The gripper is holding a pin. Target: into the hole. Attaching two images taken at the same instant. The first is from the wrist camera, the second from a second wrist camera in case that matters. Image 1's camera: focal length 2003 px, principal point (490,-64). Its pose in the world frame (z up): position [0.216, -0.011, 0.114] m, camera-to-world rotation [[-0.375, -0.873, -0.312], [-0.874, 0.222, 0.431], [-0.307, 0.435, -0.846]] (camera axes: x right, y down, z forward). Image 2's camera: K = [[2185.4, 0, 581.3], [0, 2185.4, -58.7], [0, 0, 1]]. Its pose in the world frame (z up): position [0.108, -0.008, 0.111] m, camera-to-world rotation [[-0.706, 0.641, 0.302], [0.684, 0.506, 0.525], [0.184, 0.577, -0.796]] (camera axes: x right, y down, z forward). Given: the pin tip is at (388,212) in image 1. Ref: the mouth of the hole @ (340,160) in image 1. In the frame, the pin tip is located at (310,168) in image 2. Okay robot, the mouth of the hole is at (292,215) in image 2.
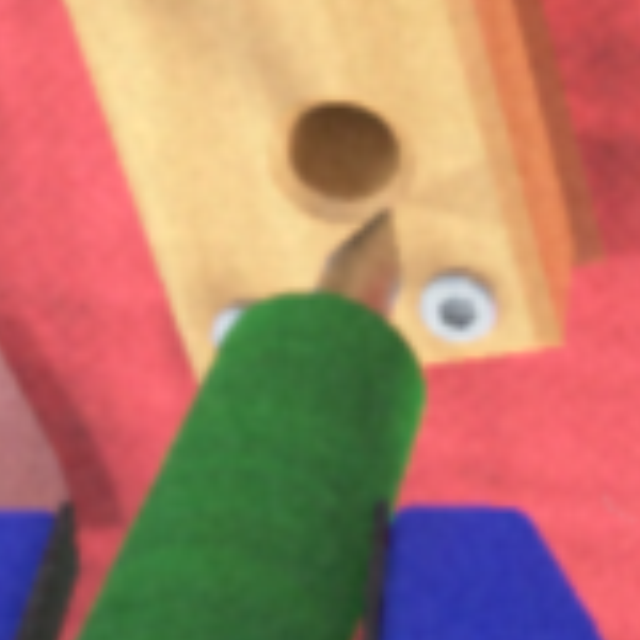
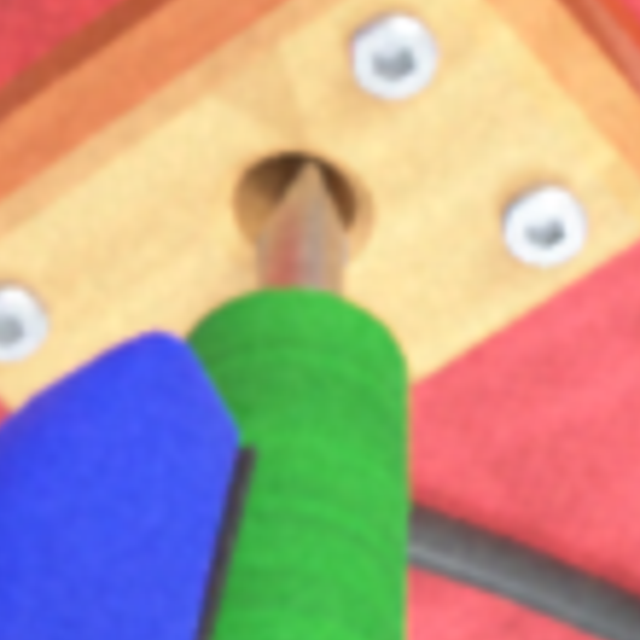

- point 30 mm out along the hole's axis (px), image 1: (239,470)
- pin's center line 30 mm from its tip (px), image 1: (265,522)
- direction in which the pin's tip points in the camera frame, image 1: [0.15, -0.38, 0.91]
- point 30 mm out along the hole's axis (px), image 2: (252,572)
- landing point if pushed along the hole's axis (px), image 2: (311,156)
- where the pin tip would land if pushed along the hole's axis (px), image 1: (391,200)

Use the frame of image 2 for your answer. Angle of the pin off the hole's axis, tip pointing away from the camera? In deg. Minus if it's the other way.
-3.5

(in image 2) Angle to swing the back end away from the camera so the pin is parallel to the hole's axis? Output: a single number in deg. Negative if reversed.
-3.5

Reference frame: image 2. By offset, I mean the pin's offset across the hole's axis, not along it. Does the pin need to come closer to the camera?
No.

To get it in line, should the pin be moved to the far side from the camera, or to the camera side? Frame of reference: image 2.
To the far side from the camera, 4.1 mm.

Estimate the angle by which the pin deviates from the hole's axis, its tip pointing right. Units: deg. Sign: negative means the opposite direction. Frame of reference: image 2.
-0.5

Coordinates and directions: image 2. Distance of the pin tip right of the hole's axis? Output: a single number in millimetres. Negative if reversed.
0.7

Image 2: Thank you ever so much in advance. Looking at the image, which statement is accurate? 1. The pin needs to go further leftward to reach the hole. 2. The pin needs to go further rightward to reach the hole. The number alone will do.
1

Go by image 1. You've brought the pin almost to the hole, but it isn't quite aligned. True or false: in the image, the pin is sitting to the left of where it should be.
False

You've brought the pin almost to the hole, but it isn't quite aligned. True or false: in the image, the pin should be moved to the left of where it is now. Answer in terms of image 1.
True

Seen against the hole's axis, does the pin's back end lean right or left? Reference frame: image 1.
left

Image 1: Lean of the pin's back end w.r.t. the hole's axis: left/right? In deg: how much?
left, 3.5°
